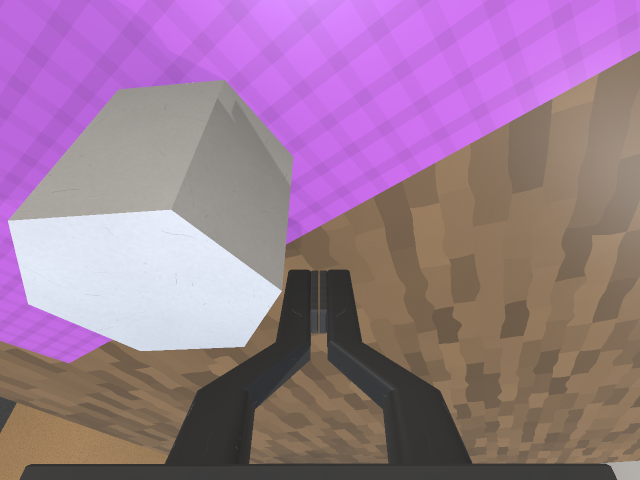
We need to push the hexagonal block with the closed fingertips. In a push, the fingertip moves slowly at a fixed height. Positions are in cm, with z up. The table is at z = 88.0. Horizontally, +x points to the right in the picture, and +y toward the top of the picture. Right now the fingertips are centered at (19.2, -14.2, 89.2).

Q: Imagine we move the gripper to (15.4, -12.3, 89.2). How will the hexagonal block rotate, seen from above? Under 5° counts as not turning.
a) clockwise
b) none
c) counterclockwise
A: a

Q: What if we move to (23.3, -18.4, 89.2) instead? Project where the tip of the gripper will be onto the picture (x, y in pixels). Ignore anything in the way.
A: (424, 345)
